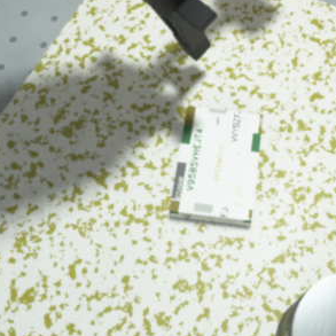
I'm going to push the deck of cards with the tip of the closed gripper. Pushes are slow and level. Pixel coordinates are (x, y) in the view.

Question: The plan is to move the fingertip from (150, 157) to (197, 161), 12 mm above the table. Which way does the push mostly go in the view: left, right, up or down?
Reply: right

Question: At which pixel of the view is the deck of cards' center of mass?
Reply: (218, 164)

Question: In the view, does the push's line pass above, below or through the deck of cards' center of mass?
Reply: Through it

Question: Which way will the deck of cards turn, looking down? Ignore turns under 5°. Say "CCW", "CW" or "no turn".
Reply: no turn
